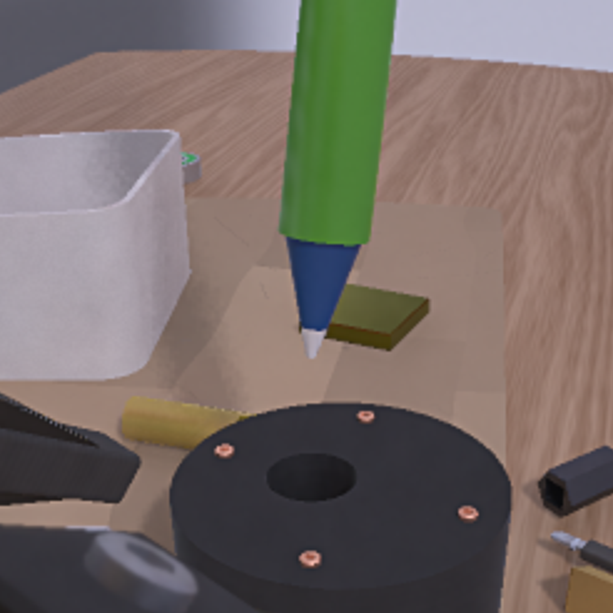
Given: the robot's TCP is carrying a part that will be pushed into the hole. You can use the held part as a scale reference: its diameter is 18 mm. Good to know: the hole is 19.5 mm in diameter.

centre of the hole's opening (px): (311, 476)
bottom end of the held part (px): (310, 357)
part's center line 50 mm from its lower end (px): (337, 108)
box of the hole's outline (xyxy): [265, 453, 357, 501]
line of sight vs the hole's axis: 58°
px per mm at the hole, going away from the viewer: 2.5
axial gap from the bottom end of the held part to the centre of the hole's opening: 27 mm
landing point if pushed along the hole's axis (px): (313, 472)
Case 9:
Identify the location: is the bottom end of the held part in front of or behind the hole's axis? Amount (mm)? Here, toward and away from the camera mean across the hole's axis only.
behind, 2 mm
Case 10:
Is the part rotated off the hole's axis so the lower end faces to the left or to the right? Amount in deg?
left, 7°
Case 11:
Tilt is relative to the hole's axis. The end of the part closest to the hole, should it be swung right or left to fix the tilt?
It should be swung right.
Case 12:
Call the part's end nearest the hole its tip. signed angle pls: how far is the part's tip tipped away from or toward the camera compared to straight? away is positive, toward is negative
-10°
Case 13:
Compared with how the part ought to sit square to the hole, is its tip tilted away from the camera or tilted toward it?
Toward it
